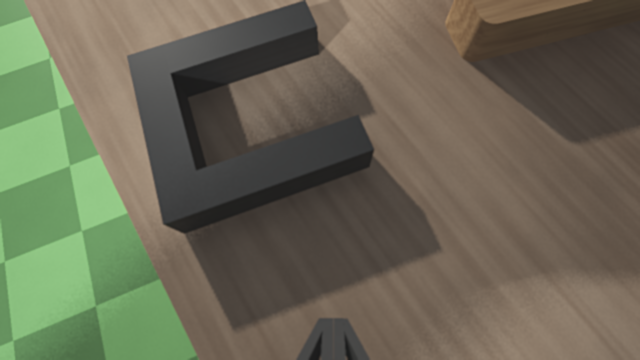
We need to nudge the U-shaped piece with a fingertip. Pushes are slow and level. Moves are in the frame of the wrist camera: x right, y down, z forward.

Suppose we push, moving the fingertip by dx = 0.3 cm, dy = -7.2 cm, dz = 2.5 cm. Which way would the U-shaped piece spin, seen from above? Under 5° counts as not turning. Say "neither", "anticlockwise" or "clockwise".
anticlockwise
